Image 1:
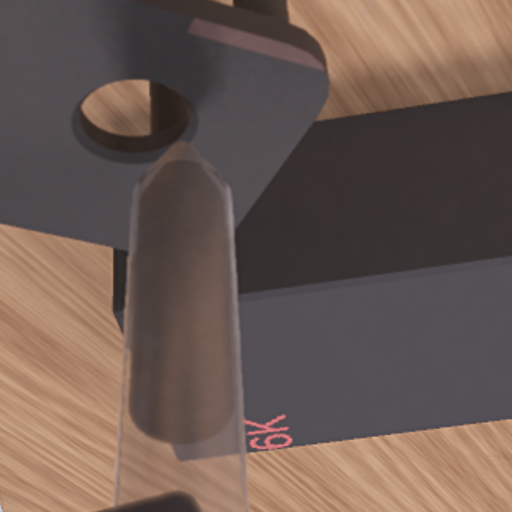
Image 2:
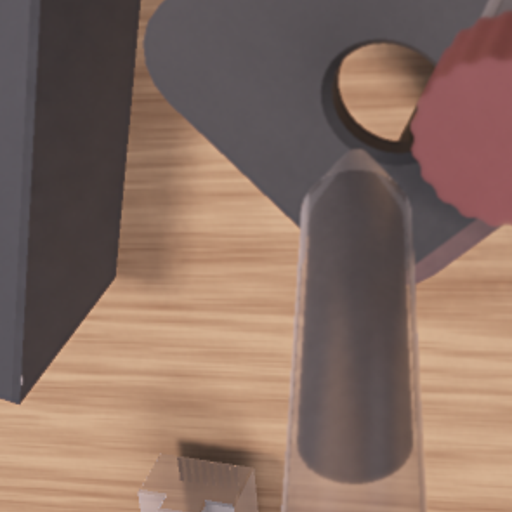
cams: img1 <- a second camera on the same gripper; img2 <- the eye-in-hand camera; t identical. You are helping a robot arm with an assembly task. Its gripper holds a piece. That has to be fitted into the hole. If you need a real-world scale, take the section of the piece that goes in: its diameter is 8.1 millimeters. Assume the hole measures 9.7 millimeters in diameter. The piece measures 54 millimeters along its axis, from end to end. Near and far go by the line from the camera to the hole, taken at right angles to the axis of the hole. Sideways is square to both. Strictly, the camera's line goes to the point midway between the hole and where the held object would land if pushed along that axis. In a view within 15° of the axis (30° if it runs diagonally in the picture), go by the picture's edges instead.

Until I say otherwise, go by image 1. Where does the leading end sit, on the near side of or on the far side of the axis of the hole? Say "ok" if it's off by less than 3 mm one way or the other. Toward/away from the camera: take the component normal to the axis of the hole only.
ok

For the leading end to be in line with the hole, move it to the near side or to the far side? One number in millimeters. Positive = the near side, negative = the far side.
0
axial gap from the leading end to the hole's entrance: 3 mm
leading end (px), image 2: (356, 159)
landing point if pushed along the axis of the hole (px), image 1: (181, 125)

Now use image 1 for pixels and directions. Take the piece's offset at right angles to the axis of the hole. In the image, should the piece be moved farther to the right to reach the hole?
No

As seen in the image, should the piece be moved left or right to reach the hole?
Left

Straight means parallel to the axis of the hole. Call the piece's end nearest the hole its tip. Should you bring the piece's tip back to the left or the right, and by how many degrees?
The left, 2°
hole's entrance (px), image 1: (135, 123)
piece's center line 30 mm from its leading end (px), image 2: (355, 442)
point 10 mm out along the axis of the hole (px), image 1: (135, 215)
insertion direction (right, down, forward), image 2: [0.24, -0.44, 0.86]
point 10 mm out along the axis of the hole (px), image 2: (353, 166)
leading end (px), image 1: (182, 151)
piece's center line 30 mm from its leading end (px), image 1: (181, 406)

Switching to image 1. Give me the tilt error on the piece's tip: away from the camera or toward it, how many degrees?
Away from the camera, 16°

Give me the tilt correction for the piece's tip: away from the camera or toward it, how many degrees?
Toward the camera, 16°
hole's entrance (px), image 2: (388, 103)
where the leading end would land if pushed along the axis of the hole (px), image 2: (367, 141)
